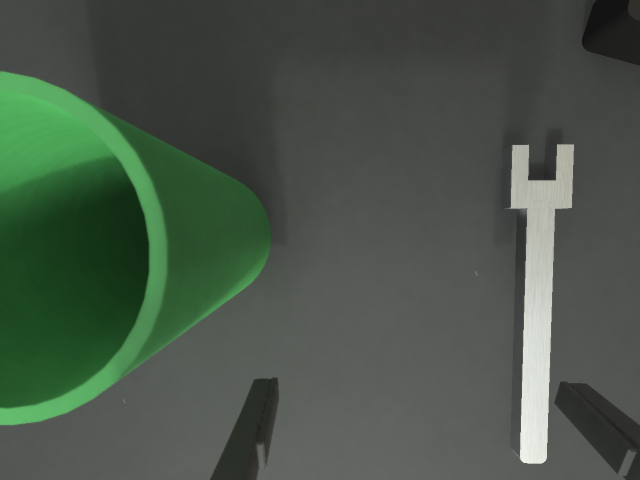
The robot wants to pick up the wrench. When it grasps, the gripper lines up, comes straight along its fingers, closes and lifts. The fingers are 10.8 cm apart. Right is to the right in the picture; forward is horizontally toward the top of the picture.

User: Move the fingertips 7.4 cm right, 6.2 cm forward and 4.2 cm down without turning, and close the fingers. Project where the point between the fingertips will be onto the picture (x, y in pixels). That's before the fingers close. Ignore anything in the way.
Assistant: (536, 230)

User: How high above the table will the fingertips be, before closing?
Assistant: 0.6 cm

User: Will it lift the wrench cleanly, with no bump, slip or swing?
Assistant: Yes

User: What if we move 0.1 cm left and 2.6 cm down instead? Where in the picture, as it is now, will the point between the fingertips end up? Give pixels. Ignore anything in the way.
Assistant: (397, 360)

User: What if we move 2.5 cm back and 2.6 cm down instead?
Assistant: (398, 410)

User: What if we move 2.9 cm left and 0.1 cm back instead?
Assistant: (343, 390)

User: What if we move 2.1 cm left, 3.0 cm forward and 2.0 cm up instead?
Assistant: (370, 330)
